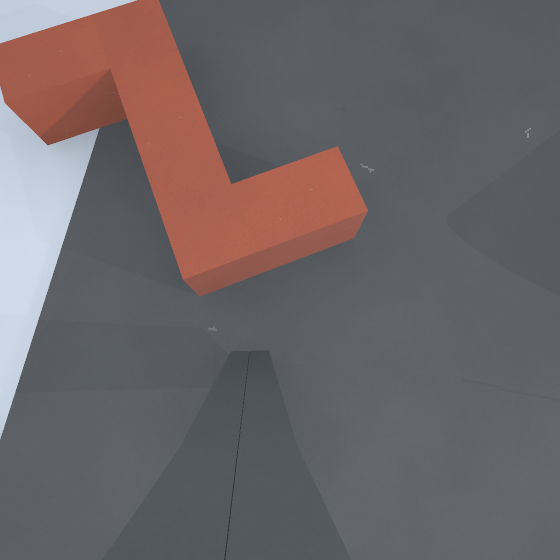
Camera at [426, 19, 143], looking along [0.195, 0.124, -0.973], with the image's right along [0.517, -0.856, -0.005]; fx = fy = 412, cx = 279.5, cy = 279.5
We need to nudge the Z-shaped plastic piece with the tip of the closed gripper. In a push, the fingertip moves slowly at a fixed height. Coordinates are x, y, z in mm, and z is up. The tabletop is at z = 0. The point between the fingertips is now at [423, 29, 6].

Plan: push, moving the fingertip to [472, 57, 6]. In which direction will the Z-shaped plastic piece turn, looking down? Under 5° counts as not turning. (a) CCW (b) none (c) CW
a

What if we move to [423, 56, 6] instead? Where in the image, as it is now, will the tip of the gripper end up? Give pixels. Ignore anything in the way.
[180, 325]

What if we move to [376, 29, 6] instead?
[169, 504]
